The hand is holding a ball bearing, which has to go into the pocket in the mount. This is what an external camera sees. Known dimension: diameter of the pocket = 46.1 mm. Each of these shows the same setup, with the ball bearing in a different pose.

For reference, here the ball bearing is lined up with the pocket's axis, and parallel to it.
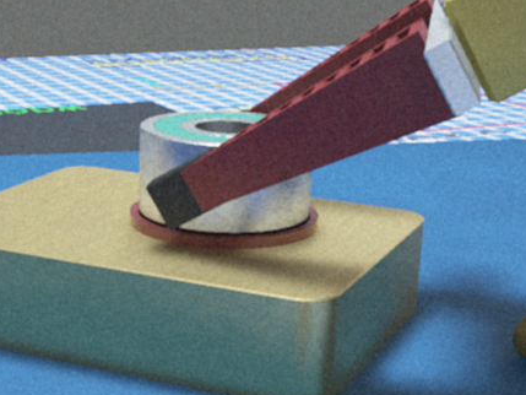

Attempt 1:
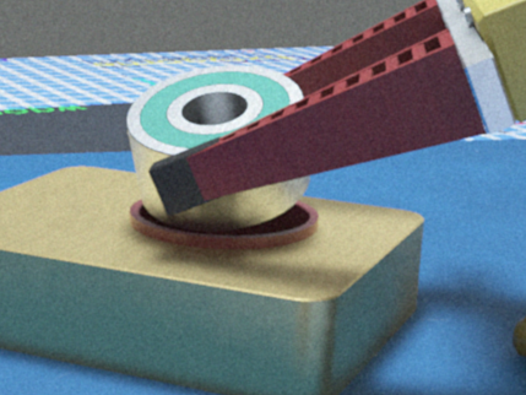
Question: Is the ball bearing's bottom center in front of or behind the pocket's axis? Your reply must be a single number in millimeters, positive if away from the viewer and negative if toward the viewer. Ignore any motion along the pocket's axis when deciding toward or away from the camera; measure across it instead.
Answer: 0.1
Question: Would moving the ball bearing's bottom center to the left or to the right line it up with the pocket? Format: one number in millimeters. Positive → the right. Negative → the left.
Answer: 0.0

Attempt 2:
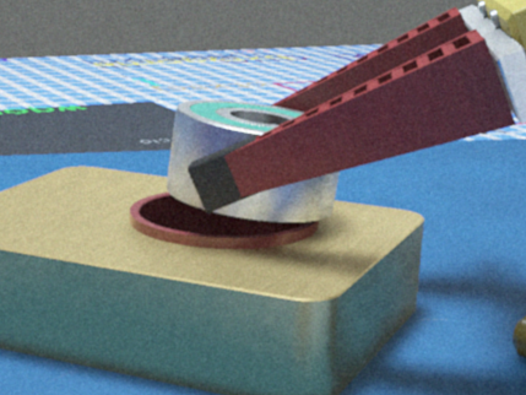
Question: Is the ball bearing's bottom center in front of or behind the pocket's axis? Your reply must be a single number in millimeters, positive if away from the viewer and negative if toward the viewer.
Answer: 5.5
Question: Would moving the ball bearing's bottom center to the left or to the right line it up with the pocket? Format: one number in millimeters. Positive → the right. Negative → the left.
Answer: -6.7

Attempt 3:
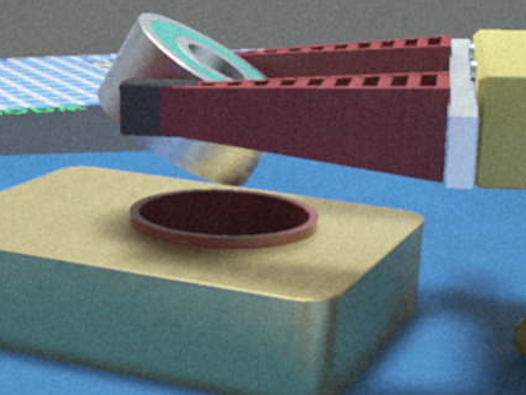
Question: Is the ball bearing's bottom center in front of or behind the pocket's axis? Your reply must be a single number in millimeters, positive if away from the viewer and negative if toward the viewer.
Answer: -1.2
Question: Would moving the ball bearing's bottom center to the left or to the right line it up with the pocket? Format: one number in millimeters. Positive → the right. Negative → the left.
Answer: 13.9

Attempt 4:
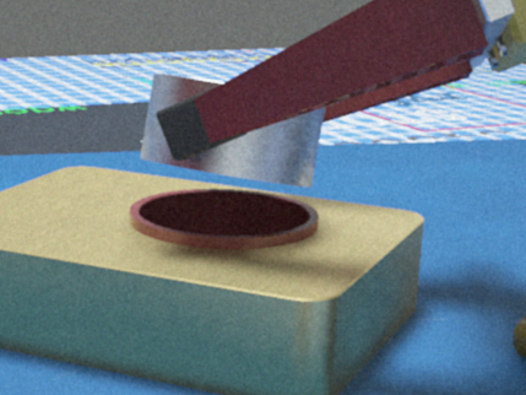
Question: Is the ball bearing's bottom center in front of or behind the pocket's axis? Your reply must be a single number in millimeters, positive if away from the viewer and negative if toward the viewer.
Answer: -2.3
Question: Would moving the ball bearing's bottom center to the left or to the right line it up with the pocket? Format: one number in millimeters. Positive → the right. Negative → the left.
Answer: -0.1

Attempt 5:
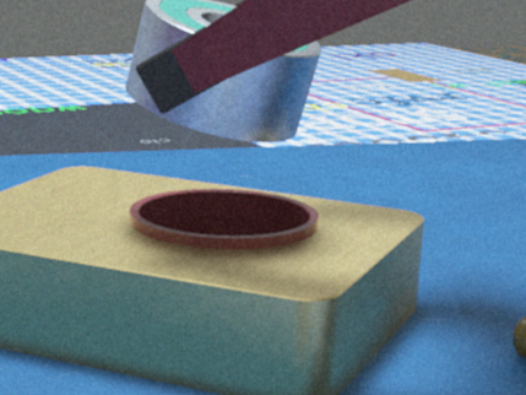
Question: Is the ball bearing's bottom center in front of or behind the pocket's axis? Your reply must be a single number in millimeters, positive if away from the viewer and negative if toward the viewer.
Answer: -4.5
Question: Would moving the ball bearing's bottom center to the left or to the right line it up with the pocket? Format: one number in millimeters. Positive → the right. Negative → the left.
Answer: 4.1

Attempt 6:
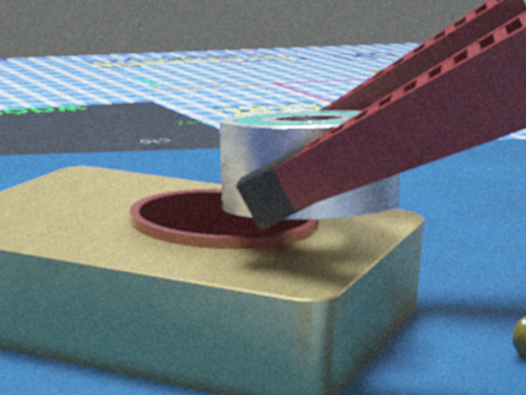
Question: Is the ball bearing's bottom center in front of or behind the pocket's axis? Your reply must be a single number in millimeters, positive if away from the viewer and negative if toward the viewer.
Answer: -10.7
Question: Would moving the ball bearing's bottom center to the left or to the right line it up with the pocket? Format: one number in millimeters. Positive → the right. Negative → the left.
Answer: -22.7

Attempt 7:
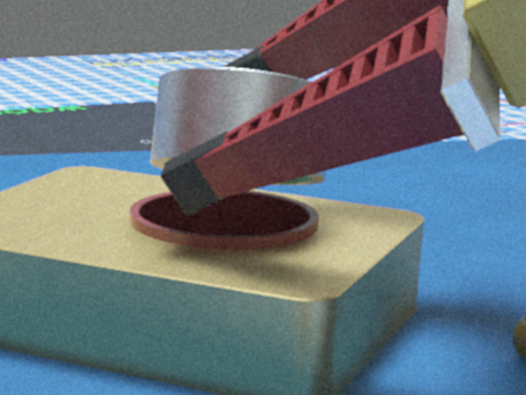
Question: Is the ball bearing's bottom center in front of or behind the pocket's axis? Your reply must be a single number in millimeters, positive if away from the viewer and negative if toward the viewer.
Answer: -6.2
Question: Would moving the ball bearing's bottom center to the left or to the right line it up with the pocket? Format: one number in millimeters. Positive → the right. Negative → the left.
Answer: -3.1
